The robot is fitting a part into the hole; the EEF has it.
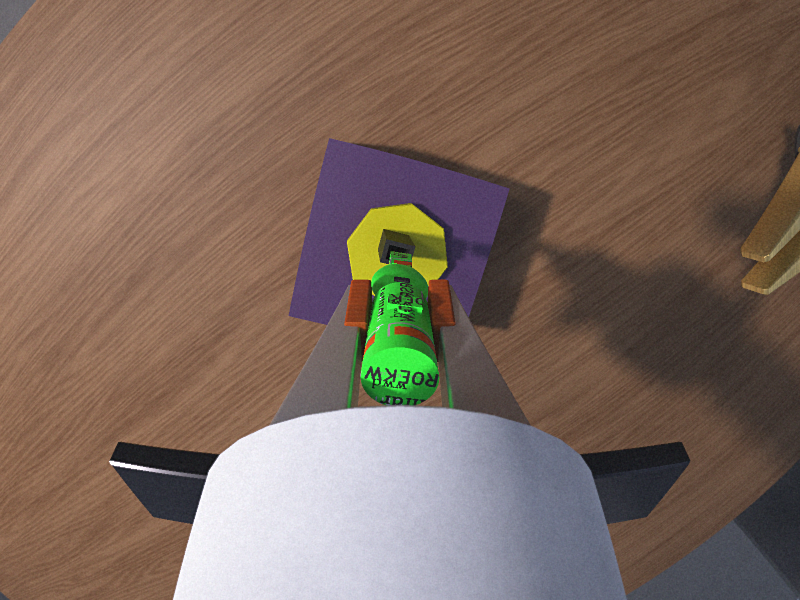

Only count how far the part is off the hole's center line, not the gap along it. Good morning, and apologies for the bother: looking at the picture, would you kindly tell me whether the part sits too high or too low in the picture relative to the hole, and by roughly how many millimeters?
Too high, by 2 mm

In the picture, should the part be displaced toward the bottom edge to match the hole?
Yes

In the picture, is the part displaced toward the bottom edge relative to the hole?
No

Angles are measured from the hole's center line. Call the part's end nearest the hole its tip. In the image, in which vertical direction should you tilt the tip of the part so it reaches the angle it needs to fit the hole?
Down

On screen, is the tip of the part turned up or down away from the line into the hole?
up

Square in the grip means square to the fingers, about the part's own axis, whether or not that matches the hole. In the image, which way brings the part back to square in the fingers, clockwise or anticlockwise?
anticlockwise

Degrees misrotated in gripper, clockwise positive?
+8.7°

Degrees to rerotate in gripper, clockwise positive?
-8.7°

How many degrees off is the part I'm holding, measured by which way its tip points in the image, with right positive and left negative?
4.7°

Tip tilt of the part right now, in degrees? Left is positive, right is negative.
-4.7°

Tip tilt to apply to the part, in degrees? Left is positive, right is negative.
+4.7°

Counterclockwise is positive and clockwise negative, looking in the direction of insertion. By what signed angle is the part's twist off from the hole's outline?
+7.0°

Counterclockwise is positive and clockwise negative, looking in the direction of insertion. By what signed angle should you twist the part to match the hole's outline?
-7.0°

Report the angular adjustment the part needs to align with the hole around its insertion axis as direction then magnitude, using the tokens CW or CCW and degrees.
CW 7.0
